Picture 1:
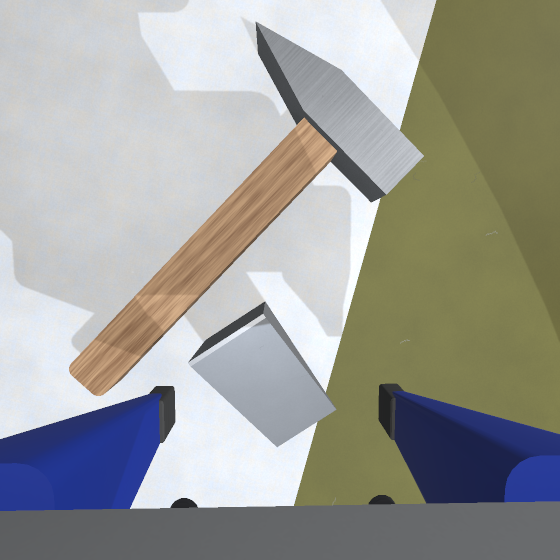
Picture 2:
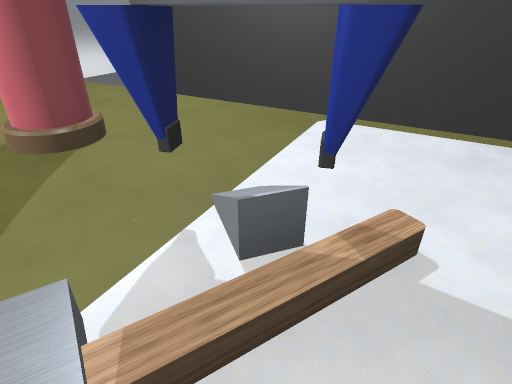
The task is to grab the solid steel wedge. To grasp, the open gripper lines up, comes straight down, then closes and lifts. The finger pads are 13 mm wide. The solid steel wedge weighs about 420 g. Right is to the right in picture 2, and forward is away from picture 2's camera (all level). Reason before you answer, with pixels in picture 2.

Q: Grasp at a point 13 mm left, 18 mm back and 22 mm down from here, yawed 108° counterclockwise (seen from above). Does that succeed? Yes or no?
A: Open fingertips: (221, 172) and (219, 256)
Their height above the table: 24 mm
Way in: clear.
The fingers overlap it by 9 mm from their tips.
They meet a corner or a slope.
That's too steep for friction to hold.
Answer: No
